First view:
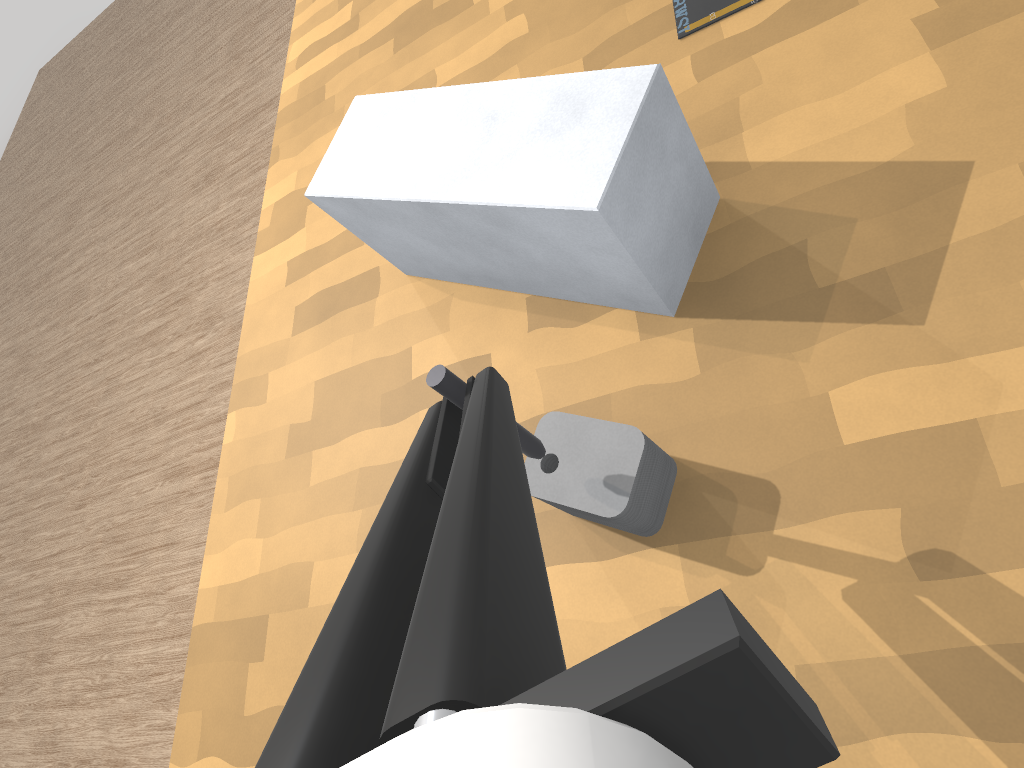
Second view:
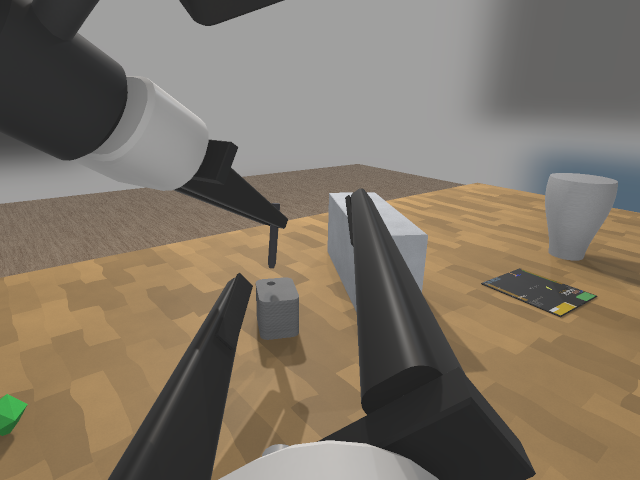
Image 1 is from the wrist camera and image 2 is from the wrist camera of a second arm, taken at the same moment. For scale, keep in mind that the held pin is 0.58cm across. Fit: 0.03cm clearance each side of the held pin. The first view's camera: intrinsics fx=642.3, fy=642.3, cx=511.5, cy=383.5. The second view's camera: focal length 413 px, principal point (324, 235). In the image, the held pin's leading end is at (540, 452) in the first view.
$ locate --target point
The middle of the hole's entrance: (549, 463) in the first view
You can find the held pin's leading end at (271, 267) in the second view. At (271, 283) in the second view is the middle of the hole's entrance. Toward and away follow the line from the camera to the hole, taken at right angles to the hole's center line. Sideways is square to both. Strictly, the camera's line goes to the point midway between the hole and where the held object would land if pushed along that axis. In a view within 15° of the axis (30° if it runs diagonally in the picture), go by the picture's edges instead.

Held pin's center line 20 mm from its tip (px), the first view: (499, 422)
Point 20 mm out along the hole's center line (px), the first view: (515, 443)
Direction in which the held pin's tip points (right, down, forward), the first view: [0.56, 0.46, 0.69]
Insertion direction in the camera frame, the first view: [0.52, 0.37, 0.77]
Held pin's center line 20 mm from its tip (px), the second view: (273, 240)
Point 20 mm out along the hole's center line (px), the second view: (270, 258)
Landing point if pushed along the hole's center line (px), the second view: (271, 286)
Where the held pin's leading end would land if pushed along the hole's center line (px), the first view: (563, 466)
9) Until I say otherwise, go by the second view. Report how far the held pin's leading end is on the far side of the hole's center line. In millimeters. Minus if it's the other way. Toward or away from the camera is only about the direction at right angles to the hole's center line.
-5.1
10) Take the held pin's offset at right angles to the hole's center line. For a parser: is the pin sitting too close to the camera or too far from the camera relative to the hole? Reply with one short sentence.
It is too close to the camera.
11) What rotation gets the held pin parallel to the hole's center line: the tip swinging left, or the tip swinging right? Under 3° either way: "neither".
Right
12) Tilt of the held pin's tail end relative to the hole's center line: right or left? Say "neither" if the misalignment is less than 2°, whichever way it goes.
Right
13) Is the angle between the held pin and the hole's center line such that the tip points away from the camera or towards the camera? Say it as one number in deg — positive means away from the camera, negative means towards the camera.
-6
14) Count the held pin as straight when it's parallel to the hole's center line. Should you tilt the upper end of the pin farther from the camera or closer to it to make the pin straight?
closer
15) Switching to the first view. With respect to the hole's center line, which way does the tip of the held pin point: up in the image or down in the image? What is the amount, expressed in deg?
4° down
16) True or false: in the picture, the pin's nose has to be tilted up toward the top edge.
True
